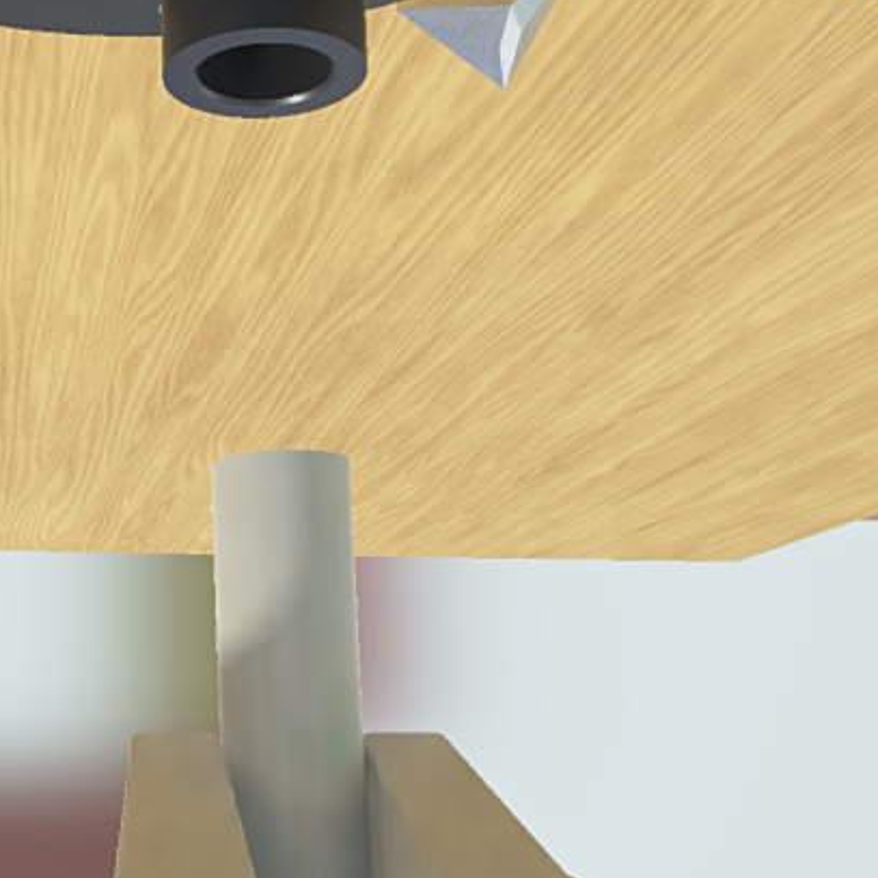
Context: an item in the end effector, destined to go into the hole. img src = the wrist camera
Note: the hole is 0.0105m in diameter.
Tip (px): [280, 463]
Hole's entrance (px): [264, 75]
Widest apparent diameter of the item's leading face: 138 px
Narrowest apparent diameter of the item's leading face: 26 px
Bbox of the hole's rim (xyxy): [196, 45, 333, 104]
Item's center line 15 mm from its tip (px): [288, 669]
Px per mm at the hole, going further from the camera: 5.7
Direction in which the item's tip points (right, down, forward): [-0.02, -0.98, 0.19]
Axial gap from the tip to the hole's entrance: 31 mm
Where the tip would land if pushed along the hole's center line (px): [271, 71]
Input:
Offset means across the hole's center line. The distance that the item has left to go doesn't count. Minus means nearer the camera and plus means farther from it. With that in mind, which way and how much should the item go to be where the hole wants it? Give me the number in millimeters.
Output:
+1 mm
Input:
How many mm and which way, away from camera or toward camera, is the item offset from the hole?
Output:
1 mm toward the camera.
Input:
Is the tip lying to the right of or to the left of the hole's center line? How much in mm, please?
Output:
Right, 1 mm
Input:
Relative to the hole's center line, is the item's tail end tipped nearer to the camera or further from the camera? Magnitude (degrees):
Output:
Further, 2°
